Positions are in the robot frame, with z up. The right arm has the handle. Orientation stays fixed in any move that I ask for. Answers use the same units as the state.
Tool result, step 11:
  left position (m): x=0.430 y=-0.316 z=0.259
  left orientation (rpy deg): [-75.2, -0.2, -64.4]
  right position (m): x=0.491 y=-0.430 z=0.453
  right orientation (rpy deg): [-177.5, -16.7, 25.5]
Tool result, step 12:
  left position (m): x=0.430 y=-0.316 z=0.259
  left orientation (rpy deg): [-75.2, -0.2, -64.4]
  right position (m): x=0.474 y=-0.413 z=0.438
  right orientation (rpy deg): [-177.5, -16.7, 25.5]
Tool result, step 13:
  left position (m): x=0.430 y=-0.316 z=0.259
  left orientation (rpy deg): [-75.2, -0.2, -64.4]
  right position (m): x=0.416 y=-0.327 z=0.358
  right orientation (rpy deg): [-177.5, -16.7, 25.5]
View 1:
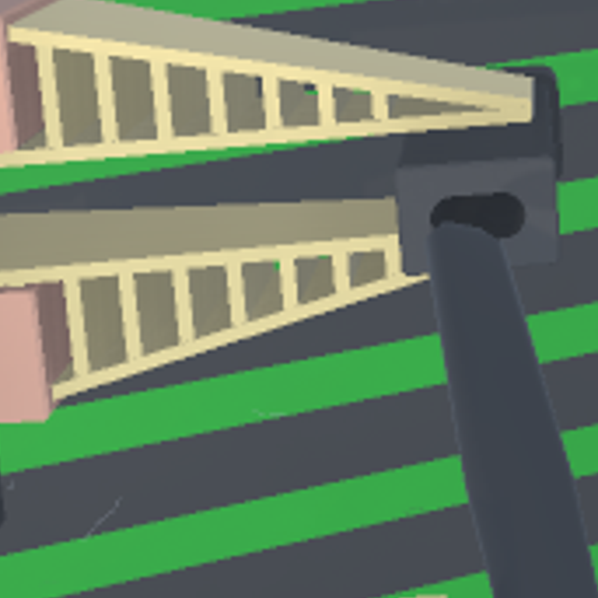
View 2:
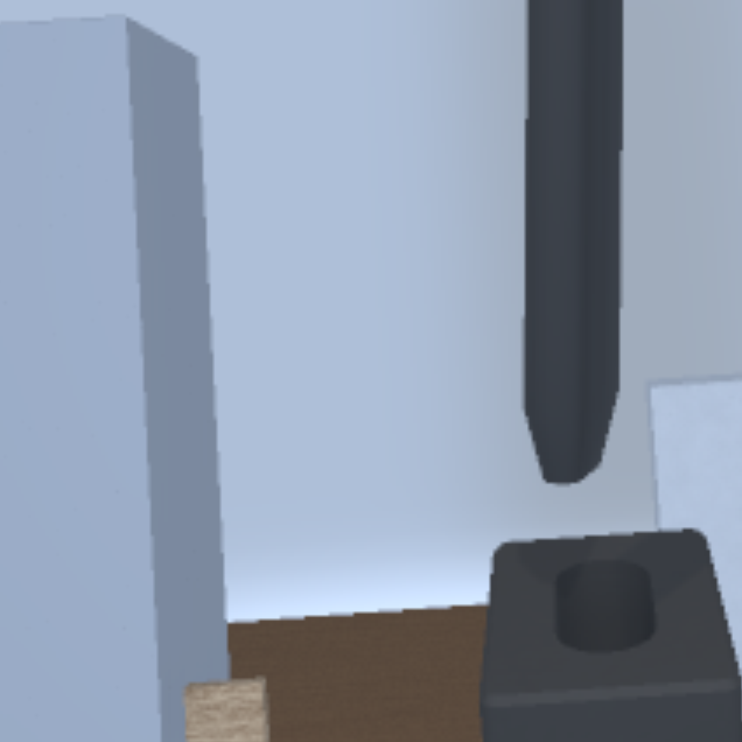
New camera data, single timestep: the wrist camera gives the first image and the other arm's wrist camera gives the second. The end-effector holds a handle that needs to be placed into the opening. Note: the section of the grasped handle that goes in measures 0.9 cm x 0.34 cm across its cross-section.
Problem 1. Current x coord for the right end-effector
0.416 m
